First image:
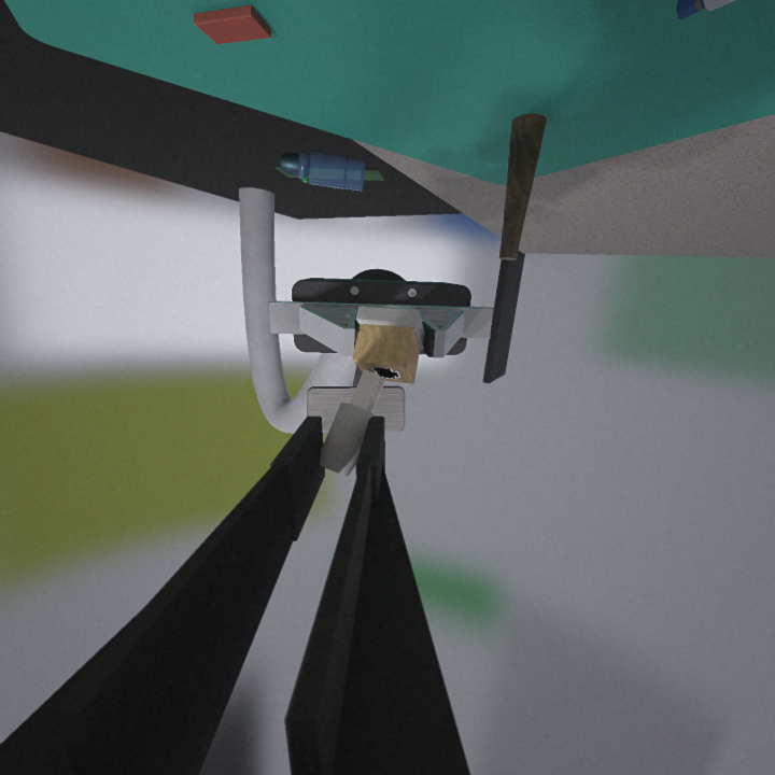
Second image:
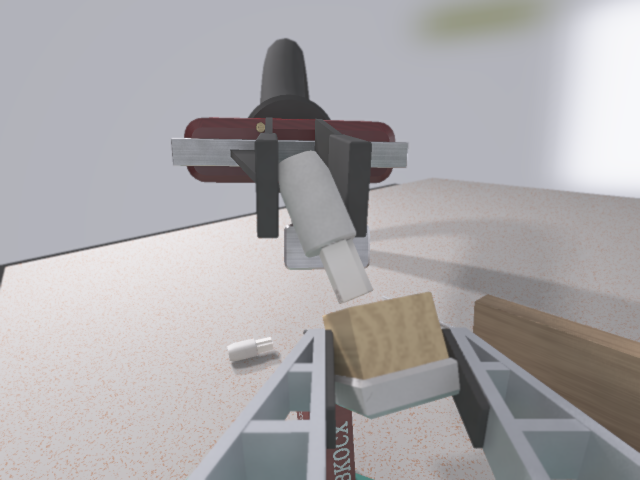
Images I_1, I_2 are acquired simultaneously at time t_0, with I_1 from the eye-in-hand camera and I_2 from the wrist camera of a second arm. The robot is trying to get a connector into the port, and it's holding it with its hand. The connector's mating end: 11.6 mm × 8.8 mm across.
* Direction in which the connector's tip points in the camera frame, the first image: [0.36, -0.91, 0.22]
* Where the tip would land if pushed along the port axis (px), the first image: [373, 370]
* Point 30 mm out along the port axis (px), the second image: [348, 196]
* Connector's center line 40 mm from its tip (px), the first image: [334, 469]
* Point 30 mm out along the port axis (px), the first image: [370, 445]
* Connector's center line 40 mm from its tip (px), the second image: [297, 164]
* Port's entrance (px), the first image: [384, 373]
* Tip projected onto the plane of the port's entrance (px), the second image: [354, 307]
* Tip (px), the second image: [352, 298]
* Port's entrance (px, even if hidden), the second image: [372, 304]

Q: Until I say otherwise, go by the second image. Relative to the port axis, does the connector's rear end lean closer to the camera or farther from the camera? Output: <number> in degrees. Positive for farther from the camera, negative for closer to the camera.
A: -4

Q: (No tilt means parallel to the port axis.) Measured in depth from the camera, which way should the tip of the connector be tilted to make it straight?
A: Toward the camera
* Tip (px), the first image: [372, 375]

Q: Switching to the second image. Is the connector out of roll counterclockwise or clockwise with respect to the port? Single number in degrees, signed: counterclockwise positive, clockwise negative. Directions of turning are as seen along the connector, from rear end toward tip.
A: -13

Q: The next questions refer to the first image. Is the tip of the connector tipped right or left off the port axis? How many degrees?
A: Right, 11°
